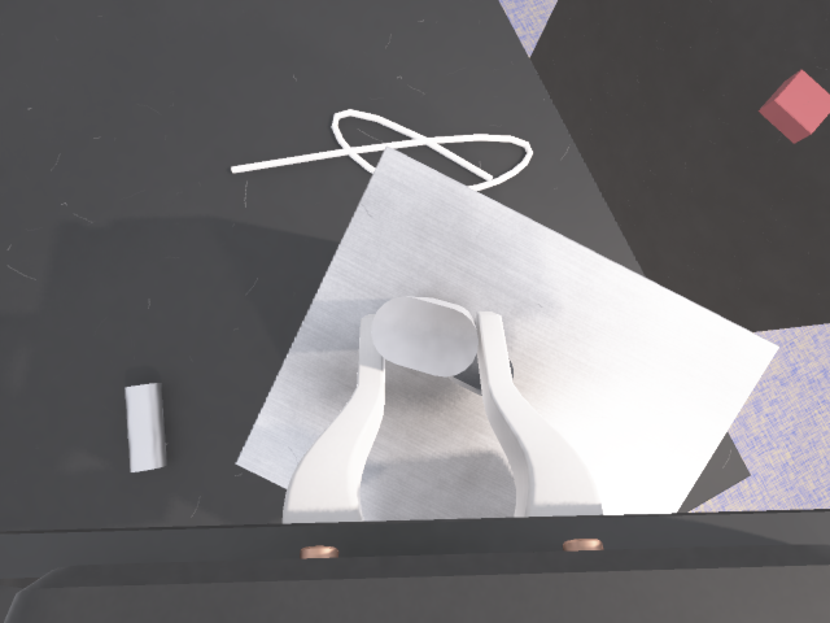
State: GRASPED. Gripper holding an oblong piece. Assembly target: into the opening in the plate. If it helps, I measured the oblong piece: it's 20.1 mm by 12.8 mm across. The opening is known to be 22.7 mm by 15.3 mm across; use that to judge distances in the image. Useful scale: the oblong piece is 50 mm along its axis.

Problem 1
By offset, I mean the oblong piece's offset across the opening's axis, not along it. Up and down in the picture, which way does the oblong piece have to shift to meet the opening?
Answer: Down

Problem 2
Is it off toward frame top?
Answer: Yes

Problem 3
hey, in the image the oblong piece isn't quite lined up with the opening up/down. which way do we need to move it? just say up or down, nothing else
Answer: down

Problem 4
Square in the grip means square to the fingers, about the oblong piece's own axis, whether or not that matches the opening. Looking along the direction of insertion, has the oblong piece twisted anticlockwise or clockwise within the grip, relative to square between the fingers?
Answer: clockwise

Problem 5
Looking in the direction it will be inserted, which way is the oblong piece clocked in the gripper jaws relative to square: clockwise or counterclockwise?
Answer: Clockwise

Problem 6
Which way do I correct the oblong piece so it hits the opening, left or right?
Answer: right

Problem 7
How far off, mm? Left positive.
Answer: 12.1 mm

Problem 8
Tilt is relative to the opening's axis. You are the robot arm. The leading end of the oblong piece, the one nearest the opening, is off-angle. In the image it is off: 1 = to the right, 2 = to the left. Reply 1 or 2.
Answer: 1

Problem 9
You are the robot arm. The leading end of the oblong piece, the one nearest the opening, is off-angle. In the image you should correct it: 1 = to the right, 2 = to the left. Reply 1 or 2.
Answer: 2

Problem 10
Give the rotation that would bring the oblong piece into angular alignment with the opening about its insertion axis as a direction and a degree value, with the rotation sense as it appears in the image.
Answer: clockwise 12 deg

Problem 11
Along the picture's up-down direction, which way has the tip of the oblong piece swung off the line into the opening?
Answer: Downward

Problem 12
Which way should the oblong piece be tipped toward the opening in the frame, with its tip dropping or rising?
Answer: rising

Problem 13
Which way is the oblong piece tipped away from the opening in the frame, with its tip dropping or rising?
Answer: dropping
